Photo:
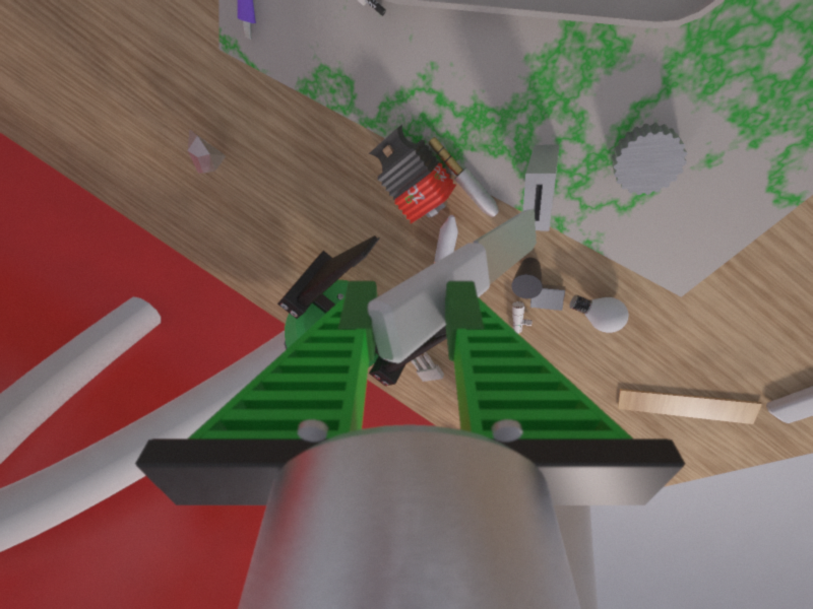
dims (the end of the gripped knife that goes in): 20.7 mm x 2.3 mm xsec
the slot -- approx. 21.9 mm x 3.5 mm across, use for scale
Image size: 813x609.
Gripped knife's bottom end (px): (534, 226)
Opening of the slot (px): (537, 203)
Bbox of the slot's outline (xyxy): [532, 184, 542, 221]
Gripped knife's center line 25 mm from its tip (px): (515, 239)
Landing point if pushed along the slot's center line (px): (537, 208)
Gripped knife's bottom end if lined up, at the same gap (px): (534, 220)
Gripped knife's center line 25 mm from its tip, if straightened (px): (529, 250)

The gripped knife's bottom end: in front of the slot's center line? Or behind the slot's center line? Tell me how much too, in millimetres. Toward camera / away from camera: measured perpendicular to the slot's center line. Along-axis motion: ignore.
3 mm behind

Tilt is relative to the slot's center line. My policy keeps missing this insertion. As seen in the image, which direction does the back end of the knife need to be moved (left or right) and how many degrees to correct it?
Right, 17.2 degrees

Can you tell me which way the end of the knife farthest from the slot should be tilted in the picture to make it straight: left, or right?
Right

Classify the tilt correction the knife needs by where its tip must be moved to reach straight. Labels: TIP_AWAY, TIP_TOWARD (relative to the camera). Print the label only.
TIP_TOWARD

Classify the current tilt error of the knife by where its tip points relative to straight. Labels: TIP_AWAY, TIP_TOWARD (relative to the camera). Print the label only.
TIP_AWAY

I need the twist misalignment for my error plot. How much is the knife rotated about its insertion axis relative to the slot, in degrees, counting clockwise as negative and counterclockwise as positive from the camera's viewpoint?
11.2°

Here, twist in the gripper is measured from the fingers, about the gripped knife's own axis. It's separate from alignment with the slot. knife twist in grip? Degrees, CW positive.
-13.4°
